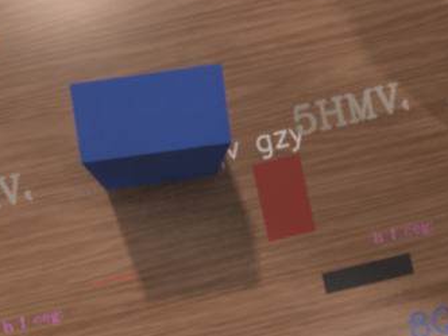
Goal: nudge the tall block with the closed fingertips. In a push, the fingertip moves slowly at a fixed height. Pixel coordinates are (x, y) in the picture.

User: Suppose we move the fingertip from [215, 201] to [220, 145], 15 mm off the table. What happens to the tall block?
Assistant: It slides, and turns counterclockwise by about 20° (seen from above).
